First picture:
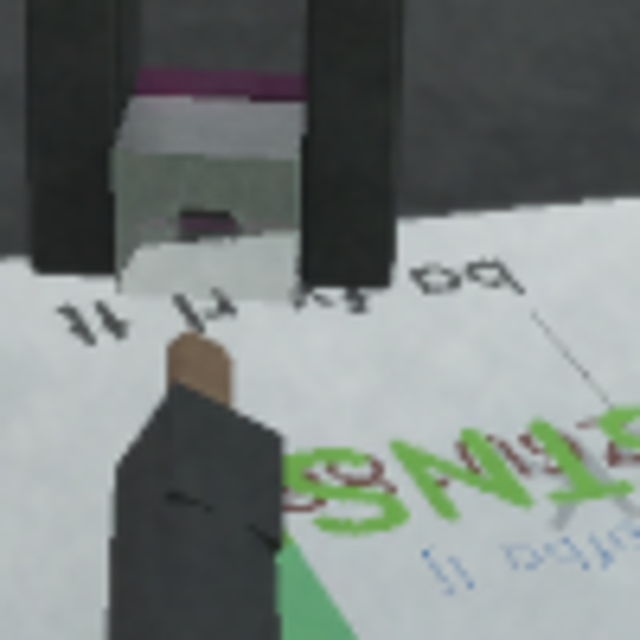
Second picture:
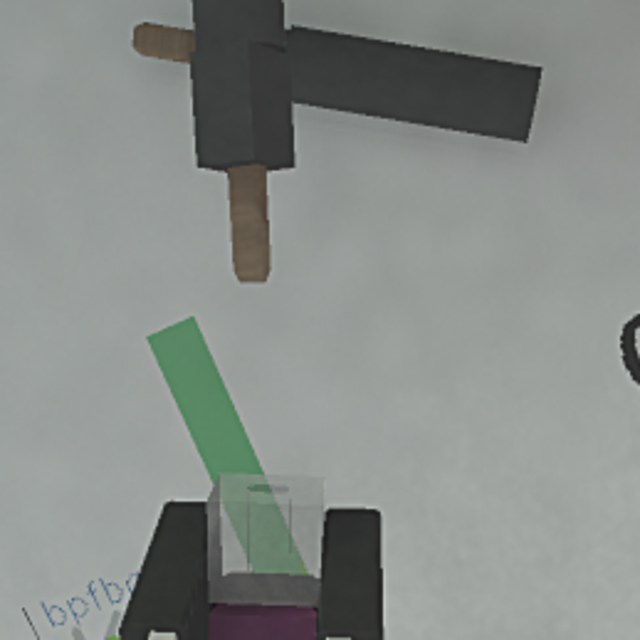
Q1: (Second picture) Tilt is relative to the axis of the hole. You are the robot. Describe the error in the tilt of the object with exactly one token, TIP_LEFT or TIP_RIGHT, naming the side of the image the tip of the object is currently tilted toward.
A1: TIP_RIGHT
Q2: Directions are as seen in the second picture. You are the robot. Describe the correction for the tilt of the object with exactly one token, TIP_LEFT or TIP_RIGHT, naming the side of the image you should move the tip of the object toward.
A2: TIP_LEFT
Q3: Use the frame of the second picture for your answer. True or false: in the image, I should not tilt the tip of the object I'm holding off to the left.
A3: False
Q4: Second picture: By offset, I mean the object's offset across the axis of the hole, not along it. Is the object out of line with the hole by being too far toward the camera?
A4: Yes
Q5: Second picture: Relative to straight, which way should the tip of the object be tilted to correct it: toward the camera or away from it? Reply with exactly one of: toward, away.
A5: away
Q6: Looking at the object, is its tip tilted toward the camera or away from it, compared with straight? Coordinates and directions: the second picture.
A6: toward
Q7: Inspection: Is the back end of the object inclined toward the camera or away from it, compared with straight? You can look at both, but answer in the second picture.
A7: The back end is inclined 9° away from the camera.
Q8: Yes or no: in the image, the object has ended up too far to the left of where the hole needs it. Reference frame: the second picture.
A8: Yes
